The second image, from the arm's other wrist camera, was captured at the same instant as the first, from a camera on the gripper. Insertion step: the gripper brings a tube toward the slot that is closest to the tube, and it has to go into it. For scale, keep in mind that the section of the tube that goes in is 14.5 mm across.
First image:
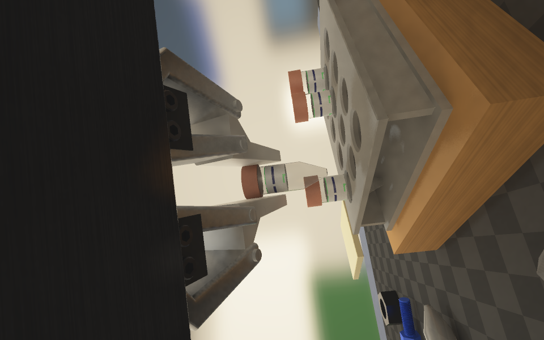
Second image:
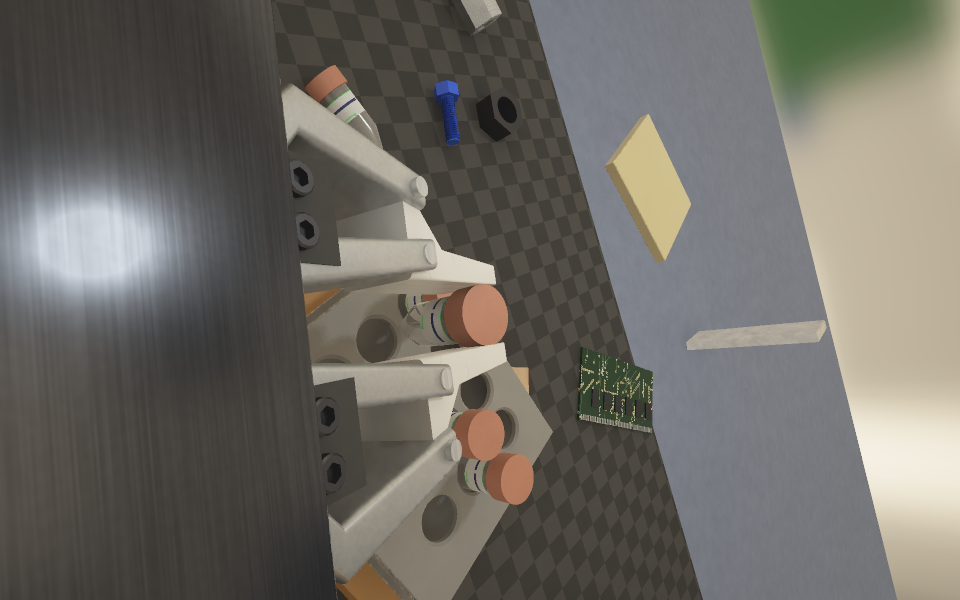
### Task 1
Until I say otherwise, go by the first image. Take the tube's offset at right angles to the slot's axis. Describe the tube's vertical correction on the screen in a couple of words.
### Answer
Move it up
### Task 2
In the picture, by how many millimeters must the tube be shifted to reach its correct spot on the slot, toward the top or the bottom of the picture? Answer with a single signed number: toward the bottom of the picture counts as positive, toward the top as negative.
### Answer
-3 mm
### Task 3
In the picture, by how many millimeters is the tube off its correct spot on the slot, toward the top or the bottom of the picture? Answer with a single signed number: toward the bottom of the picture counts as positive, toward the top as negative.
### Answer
+3 mm
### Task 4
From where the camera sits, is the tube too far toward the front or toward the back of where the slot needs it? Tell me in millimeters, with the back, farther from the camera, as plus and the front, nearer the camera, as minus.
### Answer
+3 mm
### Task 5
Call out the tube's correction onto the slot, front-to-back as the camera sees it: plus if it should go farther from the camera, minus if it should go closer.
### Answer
-3 mm
